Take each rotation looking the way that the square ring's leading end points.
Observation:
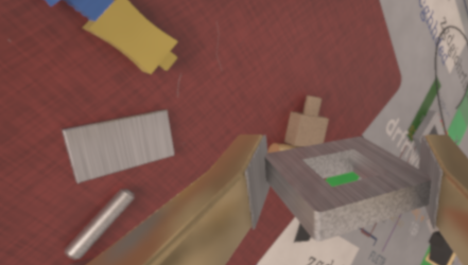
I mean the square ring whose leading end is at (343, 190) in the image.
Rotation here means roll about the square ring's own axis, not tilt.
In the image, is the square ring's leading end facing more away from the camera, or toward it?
away

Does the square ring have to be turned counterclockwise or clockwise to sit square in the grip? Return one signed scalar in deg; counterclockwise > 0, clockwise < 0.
-31.2

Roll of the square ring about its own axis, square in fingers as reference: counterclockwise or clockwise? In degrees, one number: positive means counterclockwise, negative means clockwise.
31.2
